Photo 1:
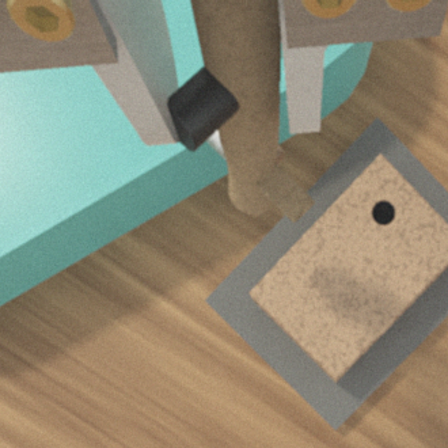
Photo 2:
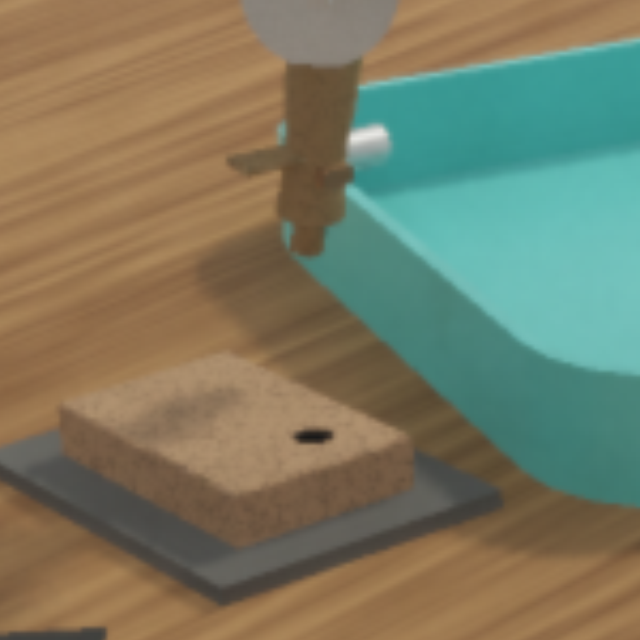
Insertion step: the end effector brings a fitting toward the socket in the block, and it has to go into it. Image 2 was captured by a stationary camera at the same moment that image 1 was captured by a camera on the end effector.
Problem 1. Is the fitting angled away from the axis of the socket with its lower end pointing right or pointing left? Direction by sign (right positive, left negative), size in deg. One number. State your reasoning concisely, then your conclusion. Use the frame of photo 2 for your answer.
Lower end at (306, 250)
20 mm back along its center line: (318, 123)
If it were straight, that would be at (300, 119)
The difference has a component of 17.4 px right
At about 6.69 px/mm, that's 17.4 / 6.69 = 2.6 mm
Its tail end leans asin(2.6 / 20) = 7° that way, so its lower end points left
Answer: -7
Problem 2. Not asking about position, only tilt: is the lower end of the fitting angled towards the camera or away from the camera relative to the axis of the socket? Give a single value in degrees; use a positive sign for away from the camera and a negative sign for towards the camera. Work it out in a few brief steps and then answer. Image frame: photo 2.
Lower end at (306, 250)
20 mm back along its center line: (318, 123)
If it were straight, that would be at (300, 119)
The difference has a component of 3.6 px towards the camera
At about 2.04 px/mm, that's 3.6 / 2.04 = 1.8 mm
Its tail end leans asin(1.8 / 20) = 5° that way, so its lower end points away from the camera
Answer: 5
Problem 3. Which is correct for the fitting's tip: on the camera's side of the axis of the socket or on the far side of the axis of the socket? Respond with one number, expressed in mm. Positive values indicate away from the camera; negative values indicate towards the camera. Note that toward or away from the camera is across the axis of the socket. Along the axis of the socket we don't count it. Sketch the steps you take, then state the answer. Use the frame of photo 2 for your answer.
Photo 2: lower end at (306, 250), socket at (313, 436)
Photo 1: lower end at (255, 206), socket at (383, 212)
Let g be the gap along the axis, d the offset away from photo 2's camera, and s the offset to the right in photo 2
s ≈ 0.4 mm
In photo 2 it looks 27.9 mm out along the axis: 0.93 g + 0.38 d = 27.9
In photo 1 it looks -28.0 mm across the axis (right is positive): -0.89 d - 0.46 s = -28.0
Solving: g = 17.2 mm, d = 31.3 mm
Answer: 31.3
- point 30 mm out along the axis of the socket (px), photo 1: (401, 151)
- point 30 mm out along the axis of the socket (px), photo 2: (303, 237)
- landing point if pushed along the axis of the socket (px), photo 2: (312, 358)
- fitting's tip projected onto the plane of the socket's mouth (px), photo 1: (263, 234)
